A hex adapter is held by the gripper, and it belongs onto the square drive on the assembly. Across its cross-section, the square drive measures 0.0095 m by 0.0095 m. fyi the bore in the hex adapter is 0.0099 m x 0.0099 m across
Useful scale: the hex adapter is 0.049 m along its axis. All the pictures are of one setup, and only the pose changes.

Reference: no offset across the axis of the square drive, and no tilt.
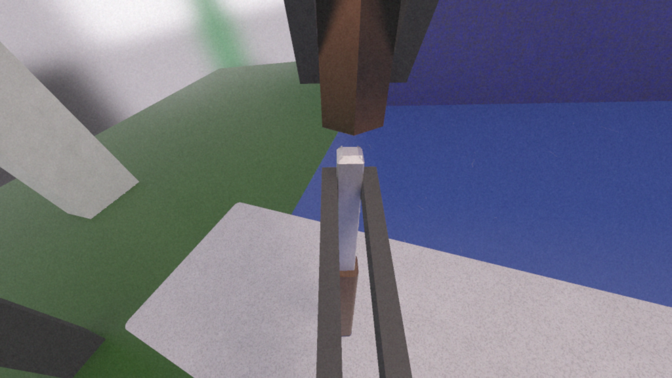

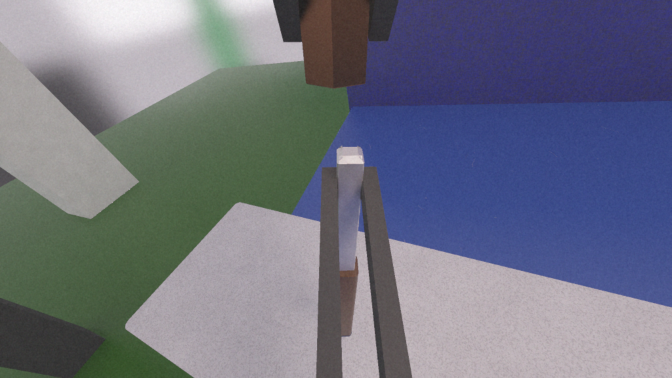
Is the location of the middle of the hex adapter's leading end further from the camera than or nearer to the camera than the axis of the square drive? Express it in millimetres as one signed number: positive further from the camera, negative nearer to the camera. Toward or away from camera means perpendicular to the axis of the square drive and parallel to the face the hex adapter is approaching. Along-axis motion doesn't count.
10.1

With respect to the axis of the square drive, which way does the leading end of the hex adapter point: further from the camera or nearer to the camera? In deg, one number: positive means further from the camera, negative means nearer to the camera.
-5

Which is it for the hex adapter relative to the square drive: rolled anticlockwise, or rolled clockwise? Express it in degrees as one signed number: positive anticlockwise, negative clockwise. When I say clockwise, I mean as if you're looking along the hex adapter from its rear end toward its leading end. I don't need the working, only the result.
-7

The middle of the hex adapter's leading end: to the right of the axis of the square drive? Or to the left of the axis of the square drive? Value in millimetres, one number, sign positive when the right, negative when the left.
-4.9

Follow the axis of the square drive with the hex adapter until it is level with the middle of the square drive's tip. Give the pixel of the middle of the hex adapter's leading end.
(337, 136)

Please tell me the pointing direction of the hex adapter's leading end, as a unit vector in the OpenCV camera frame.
[0.02, 0.79, 0.62]

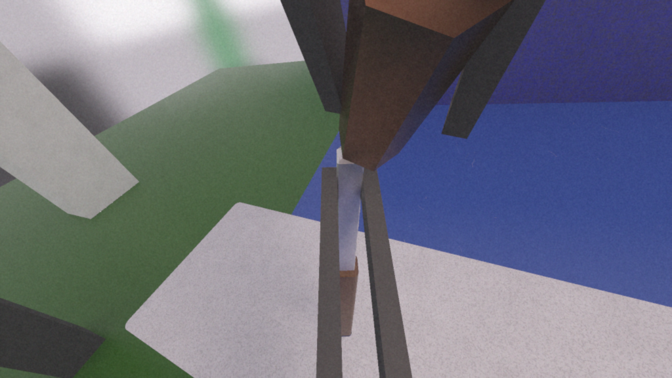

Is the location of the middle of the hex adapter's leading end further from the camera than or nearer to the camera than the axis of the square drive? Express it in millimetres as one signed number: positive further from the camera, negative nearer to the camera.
-2.3

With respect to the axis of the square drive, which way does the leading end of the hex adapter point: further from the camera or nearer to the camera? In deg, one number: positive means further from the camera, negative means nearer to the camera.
34

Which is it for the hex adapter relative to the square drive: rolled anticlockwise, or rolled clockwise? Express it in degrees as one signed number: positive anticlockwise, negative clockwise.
6

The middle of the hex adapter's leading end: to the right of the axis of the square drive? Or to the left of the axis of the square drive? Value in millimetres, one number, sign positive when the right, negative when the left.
5.9

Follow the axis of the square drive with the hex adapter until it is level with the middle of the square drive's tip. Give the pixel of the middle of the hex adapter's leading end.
(366, 155)

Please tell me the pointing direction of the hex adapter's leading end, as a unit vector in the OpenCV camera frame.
[-0.03, 0.23, 0.97]

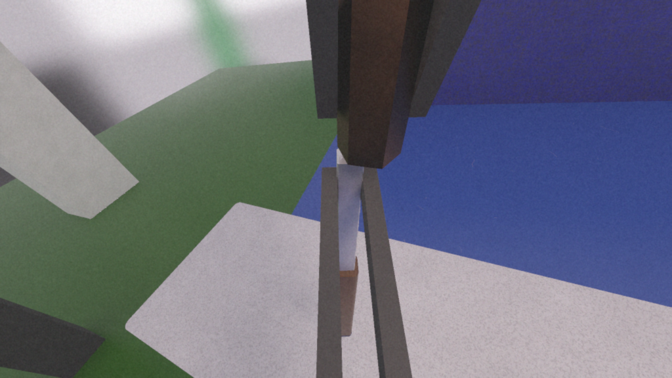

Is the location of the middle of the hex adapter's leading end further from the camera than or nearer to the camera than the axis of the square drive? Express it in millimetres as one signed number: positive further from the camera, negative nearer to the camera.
-2.7

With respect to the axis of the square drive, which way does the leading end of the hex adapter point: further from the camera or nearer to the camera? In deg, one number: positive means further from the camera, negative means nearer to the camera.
2

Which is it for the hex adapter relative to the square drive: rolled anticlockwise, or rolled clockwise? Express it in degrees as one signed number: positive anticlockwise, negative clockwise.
17

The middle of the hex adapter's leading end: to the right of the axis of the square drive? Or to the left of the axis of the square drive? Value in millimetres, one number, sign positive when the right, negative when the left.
6.1

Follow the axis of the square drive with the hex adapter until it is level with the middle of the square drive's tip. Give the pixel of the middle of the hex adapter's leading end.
(367, 156)

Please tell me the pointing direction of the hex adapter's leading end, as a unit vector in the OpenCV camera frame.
[0.02, 0.71, 0.71]

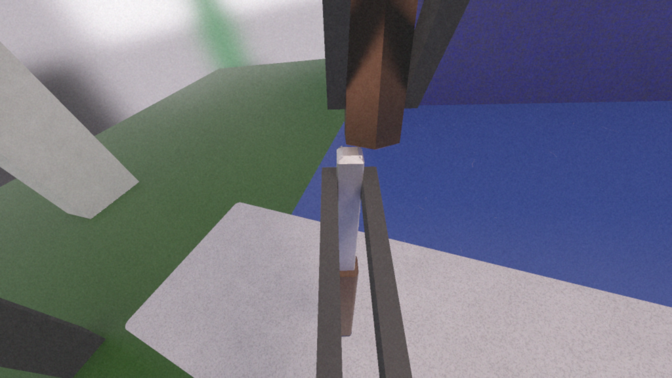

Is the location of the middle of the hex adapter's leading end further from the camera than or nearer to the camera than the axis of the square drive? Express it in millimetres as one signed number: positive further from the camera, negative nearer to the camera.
5.4

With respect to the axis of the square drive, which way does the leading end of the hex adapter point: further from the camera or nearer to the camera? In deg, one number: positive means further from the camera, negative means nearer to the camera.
-11

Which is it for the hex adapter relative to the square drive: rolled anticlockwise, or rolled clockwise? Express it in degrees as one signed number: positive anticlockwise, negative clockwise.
0

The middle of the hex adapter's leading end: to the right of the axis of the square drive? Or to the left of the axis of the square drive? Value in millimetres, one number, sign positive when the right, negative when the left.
6.9

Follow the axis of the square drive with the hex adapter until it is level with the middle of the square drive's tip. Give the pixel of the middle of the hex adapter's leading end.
(370, 144)

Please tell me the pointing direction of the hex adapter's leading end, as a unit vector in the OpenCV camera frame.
[0.02, 0.85, 0.52]

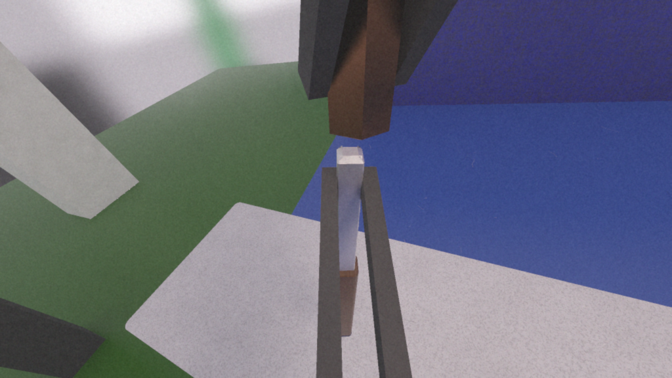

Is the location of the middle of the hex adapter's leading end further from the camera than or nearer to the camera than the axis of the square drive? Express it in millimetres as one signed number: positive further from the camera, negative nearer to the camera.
0.2

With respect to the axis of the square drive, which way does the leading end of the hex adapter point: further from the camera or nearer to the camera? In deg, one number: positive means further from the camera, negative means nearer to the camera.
-5

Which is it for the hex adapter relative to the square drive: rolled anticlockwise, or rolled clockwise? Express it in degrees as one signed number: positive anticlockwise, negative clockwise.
2

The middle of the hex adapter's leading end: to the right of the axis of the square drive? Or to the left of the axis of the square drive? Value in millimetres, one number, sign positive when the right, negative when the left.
2.0

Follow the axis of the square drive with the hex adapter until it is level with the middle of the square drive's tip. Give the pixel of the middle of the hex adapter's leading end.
(355, 151)

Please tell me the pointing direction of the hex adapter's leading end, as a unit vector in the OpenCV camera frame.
[0.03, 0.79, 0.61]

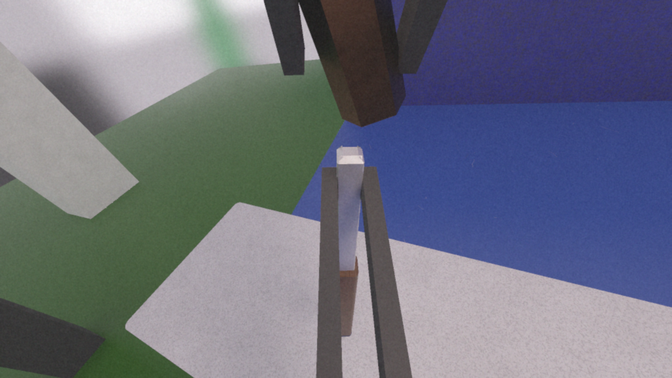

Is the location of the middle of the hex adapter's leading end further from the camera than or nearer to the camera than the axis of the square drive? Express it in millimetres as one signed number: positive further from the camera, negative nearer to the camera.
4.3

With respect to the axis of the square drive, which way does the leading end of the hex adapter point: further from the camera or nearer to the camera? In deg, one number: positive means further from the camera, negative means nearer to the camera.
4

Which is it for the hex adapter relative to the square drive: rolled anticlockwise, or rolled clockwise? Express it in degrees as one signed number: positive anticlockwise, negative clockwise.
-28

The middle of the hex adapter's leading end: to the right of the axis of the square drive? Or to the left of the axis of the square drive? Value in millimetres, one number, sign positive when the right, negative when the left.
6.7

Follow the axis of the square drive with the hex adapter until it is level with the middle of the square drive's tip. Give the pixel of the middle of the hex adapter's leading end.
(369, 145)

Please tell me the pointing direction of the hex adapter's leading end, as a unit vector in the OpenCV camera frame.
[0.34, 0.67, 0.66]

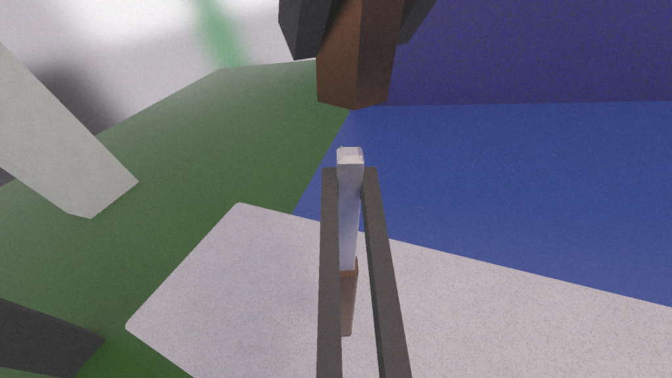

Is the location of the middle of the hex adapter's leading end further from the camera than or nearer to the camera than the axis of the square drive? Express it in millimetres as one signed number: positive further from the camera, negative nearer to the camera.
-3.6

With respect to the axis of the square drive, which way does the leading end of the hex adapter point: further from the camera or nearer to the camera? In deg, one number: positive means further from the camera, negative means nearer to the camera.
1

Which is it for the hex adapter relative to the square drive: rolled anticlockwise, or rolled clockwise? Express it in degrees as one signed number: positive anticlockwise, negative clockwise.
1

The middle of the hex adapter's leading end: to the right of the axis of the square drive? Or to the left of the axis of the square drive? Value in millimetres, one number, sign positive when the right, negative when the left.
-0.5

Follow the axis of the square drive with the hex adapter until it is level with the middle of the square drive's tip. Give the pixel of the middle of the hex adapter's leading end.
(348, 157)

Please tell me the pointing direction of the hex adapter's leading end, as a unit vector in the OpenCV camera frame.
[-0.02, 0.72, 0.69]
